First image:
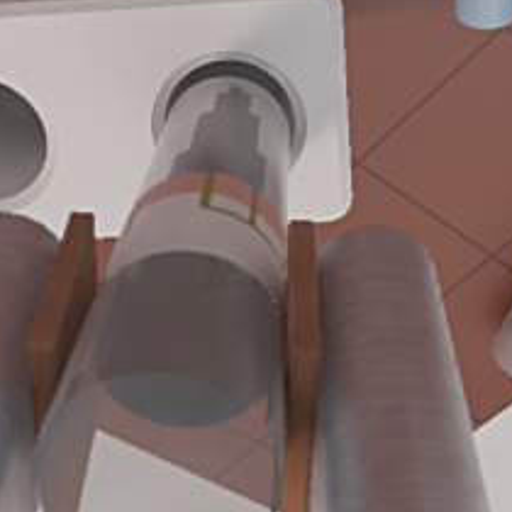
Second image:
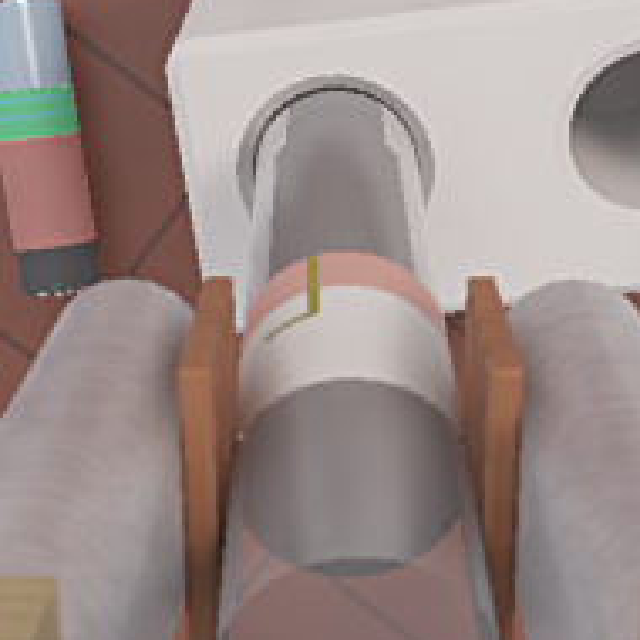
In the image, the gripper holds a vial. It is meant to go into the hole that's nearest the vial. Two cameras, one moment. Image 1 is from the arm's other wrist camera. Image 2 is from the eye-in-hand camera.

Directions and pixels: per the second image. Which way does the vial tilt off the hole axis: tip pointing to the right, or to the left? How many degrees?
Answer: 1° left
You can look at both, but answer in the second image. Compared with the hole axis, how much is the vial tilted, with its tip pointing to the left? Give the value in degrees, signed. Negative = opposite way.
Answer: +1
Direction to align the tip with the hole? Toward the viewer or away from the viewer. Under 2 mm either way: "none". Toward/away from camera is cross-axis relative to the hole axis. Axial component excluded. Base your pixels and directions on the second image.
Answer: none
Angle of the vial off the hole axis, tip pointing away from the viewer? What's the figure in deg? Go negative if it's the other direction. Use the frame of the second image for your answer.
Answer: -3
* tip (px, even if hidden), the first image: [228, 135]
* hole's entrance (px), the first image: [229, 127]
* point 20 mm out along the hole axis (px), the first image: [224, 175]
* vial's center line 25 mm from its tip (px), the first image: [216, 190]
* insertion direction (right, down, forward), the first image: [-0.05, -0.43, 0.90]
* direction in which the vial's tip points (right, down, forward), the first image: [-0.03, -0.38, 0.92]
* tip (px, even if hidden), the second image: [336, 164]
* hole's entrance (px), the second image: [335, 171]
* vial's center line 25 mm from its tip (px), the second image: [340, 253]
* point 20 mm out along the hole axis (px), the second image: [333, 233]
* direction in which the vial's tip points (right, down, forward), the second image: [-0.02, -0.47, 0.88]
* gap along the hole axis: 1 mm
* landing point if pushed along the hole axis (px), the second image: [336, 162]
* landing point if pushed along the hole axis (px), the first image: [228, 134]
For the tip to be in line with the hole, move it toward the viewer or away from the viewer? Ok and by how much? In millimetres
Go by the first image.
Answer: 1 mm toward
